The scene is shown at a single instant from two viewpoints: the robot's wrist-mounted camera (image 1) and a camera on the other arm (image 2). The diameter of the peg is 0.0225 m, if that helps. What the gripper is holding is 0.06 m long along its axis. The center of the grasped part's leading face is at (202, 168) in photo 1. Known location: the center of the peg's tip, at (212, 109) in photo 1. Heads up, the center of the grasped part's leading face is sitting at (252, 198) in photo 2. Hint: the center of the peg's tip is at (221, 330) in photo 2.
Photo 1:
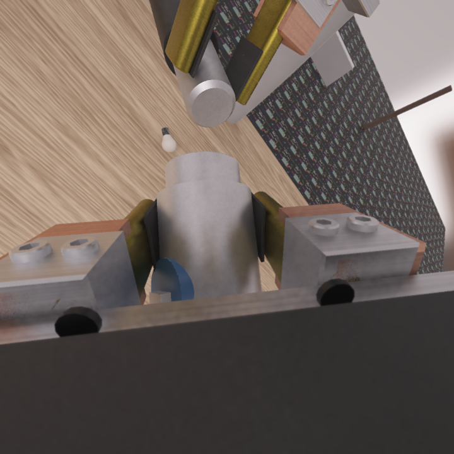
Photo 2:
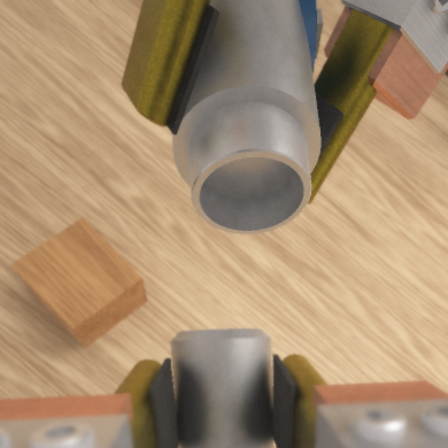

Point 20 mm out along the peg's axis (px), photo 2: (216, 236)
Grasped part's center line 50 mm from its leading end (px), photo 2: (234, 19)
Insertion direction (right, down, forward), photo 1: [-0.27, -0.88, 0.39]
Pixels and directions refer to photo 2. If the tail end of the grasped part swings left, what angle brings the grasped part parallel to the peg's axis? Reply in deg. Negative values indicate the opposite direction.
-3
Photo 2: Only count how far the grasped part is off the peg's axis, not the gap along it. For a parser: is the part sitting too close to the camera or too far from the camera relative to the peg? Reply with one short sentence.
It is too far from the camera.
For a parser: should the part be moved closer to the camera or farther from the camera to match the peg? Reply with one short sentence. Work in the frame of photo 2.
It should be moved closer to the camera.
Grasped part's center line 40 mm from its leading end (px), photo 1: (211, 274)
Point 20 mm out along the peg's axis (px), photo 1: (224, 141)
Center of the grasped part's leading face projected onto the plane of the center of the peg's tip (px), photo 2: (256, 330)
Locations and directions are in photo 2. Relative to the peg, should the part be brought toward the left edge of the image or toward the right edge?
It should be brought toward the left edge.
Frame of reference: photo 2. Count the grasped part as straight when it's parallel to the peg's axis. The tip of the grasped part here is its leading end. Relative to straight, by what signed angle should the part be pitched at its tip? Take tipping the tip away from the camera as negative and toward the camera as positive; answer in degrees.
-19°
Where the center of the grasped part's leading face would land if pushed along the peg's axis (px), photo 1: (187, 115)
